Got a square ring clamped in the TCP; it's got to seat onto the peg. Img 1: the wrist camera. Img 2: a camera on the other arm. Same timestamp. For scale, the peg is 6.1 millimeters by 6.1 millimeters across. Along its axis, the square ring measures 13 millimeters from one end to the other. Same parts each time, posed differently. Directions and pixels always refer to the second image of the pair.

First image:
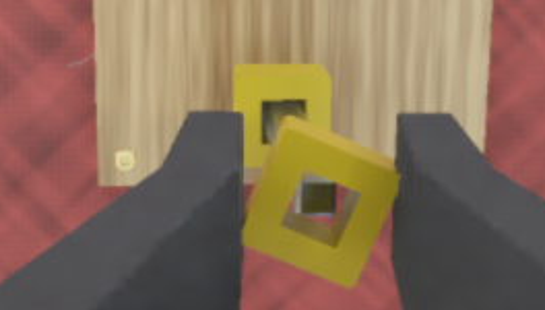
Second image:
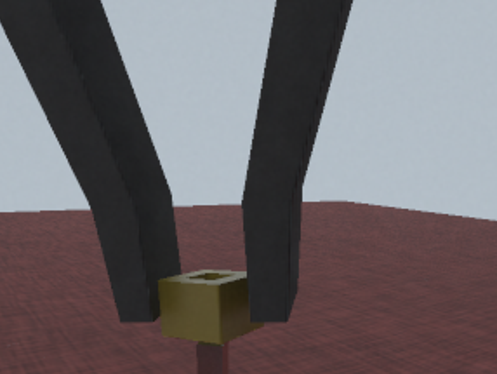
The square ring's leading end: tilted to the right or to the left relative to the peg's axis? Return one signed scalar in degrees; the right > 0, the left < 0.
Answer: 4
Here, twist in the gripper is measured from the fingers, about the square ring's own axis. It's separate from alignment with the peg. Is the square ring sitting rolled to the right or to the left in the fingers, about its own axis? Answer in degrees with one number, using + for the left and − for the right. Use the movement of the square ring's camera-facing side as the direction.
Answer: 23
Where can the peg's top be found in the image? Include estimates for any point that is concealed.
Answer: [212, 338]

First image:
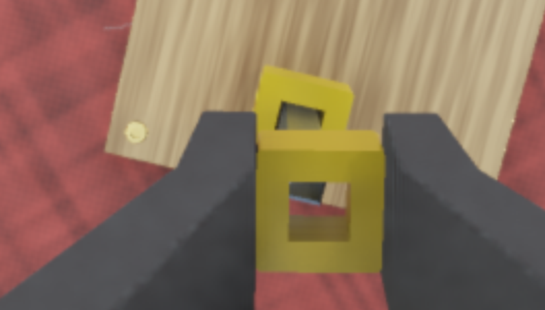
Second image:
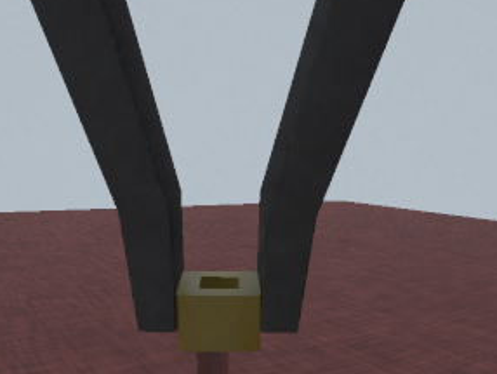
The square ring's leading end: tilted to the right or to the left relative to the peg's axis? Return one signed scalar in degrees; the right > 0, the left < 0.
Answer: 1
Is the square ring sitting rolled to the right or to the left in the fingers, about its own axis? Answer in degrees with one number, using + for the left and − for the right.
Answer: 0
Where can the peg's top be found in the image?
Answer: [212, 338]
